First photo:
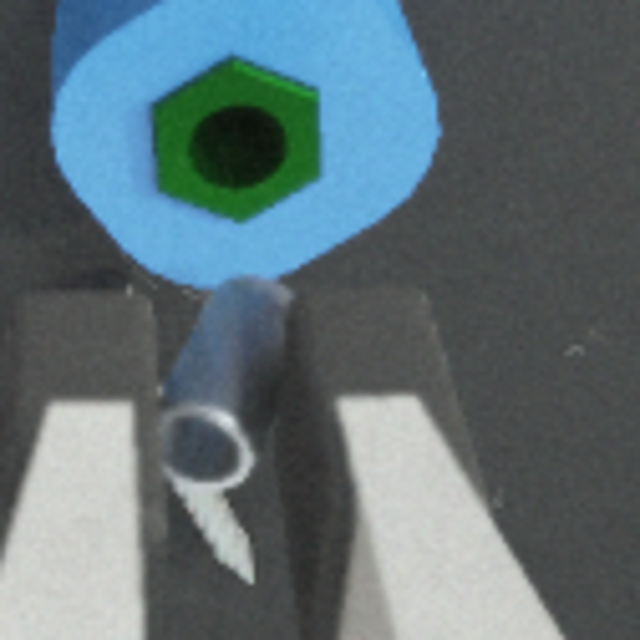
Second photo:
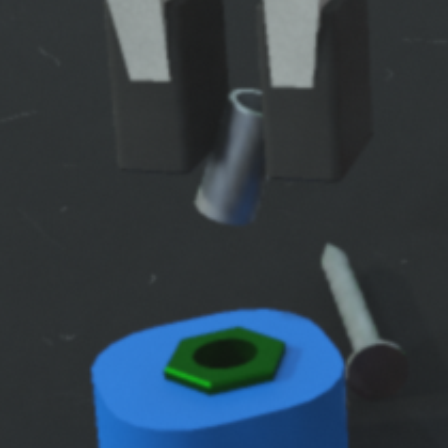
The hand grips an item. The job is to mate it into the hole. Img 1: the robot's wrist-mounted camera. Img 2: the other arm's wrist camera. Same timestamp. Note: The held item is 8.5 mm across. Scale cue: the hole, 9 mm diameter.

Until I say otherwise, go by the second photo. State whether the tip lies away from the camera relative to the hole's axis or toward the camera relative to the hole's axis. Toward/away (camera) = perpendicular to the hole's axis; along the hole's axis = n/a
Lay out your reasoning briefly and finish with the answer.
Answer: The second photo: tip at x=225, y=208, hole at x=225, y=353
The first photo: tip at x=256, y=317, hole at x=238, y=147
Let g be the gap along the axis, d the offset away from the second photo's camera, and s the offset to the right in the second photo
s ≈ 1.4 mm
In the second photo it looks 19.5 mm out along the axis: 0.89 g + 0.46 d = 19.5
In the first photo it looks 13.9 mm out along the axis: 0.52 g + 0.84 d + 0.15 s = 13.9
Solving: g = 19.8 mm, d = 4.0 mm
So: away
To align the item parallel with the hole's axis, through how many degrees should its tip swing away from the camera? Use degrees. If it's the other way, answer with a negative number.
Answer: -6
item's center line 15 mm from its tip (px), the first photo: x=204, y=436
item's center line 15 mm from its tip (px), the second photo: x=256, y=113
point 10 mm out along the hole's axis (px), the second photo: x=220, y=288
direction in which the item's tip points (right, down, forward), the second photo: [-0.33, 0.89, 0.30]
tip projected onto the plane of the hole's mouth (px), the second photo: x=234, y=340
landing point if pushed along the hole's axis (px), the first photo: x=236, y=184
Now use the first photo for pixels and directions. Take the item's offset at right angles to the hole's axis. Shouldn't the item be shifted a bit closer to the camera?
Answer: Yes
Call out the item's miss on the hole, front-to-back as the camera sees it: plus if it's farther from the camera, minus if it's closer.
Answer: +3.9 mm
